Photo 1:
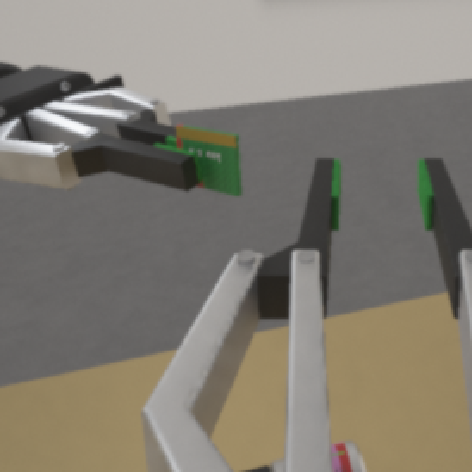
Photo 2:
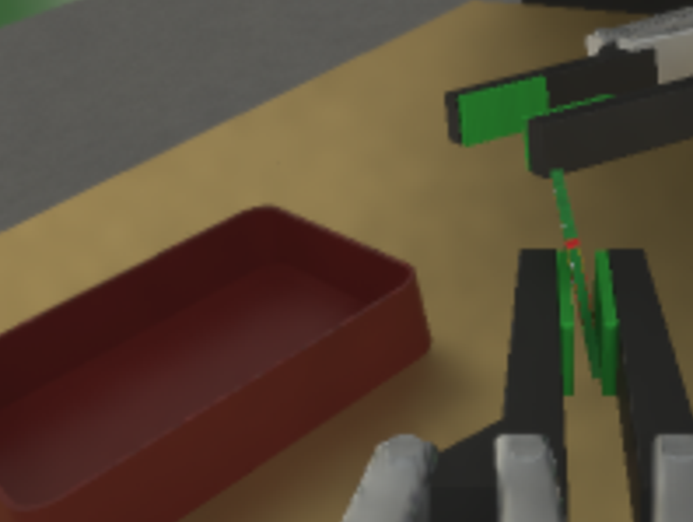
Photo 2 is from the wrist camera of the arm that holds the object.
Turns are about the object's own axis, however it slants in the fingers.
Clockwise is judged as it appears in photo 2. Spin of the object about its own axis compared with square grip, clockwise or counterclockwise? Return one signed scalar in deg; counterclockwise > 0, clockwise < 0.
11

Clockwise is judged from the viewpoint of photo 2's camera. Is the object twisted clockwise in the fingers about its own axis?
No
